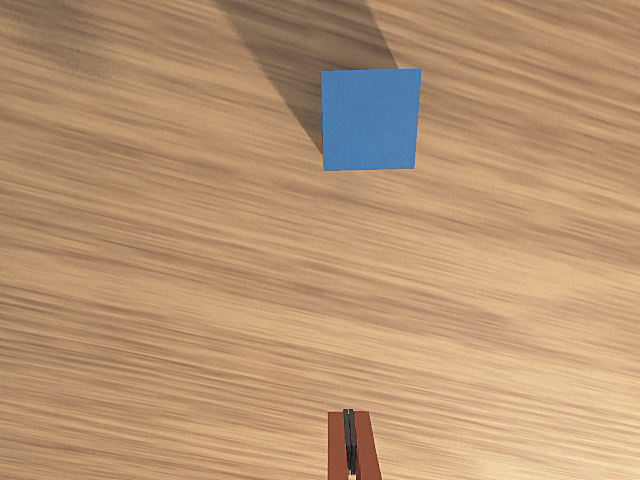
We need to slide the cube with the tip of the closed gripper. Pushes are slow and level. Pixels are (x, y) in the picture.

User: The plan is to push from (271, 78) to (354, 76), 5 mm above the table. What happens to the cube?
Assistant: It slides, and turns clockwise by about 35° (seen from above).
